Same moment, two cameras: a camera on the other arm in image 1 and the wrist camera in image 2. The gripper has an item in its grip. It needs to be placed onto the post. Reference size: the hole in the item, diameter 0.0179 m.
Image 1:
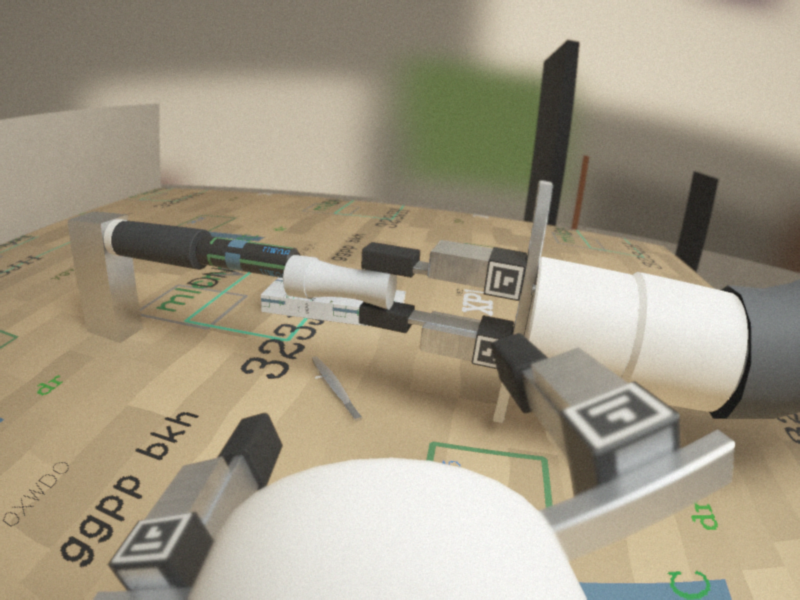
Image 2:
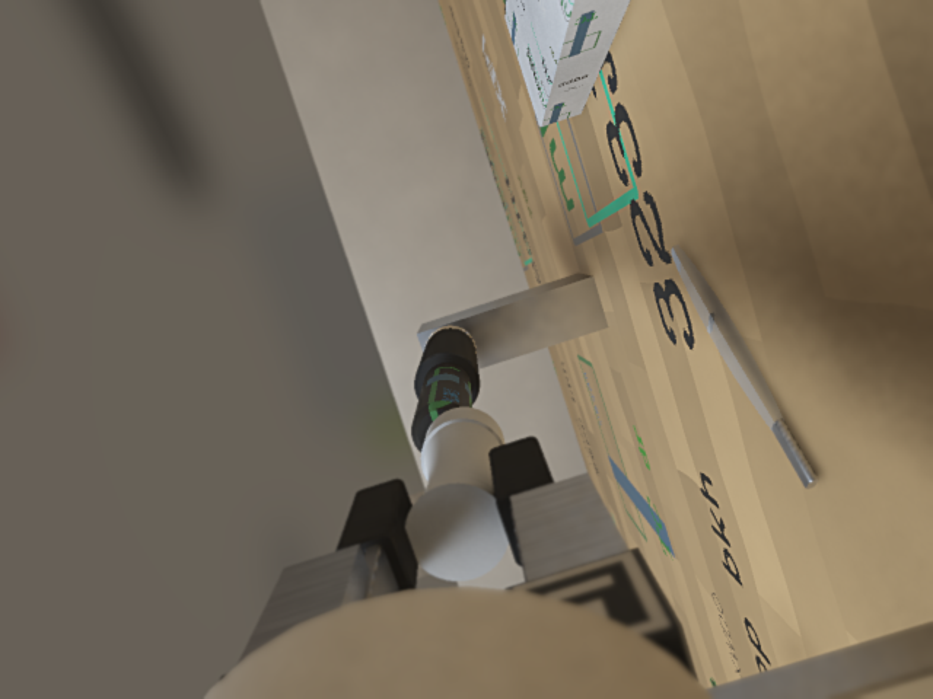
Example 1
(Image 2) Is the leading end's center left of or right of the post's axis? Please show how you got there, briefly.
Leading end at (464, 445), post at (442, 433)
Gap along the axis ≈ 0.5 mm
Pushed straight on, it lands at (464, 445)
Its miss has a component of 22.9 px right
Scale that way ≈ 3.59 px/mm
Offset = 22.9 / 3.59 = 6.4 mm
Answer: Right

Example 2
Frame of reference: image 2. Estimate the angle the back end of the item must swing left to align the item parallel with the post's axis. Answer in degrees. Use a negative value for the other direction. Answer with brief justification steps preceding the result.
Leading end at (464, 445)
50 mm back along its center line: (458, 521)
If it were straight, that would be at (466, 518)
The difference has a component of 7.8 px left
At about 4.9 px/mm, that's 7.8 / 4.9 = 1.6 mm
Its back end leans asin(1.6 / 50) = 2° that way, so its leading end points right
Answer: -2

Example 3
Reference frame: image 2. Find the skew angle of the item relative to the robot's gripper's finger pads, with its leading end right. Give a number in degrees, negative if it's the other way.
2

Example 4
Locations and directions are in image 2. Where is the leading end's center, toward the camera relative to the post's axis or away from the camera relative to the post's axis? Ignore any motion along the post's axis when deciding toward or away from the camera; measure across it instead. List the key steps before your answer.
Image 2: leading end at (464, 445), post at (442, 433)
Image 1: leading end at (292, 275), post at (295, 264)
Let g be the gap along the axis, d the offset away from image 2's camera, and s the offset to the right in image 2
s ≈ 6.4 mm
In image 2 it looks 2.8 mm out along the axis: 0.28 g + 0.96 d - 0.06 s = 2.8
In image 1 it looks -0.8 mm out along the axis: 0.91 g - 0.42 d + 0.01 s = -0.8
Solving: g = 0.5 mm, d = 3.2 mm
Answer: Away
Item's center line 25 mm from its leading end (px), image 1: (335, 281)
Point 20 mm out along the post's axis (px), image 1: (329, 269)
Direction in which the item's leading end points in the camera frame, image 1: [-0.96, -0.14, 0.22]
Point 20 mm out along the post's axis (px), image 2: (440, 455)
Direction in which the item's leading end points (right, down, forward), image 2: [0.02, -0.17, 0.98]
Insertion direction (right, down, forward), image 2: [-0.01, -0.16, 0.99]
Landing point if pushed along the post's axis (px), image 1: (291, 275)

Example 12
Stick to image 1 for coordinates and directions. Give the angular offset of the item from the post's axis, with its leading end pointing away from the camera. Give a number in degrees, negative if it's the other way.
1

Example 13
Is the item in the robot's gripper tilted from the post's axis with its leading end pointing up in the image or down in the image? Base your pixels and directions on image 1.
Down
